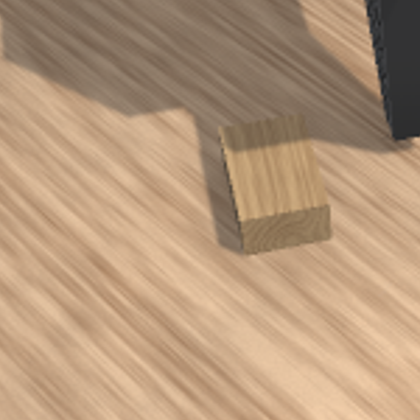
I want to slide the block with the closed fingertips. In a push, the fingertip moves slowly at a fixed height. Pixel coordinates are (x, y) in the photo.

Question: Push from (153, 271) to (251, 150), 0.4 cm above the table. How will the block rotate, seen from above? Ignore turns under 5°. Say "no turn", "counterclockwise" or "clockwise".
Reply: clockwise
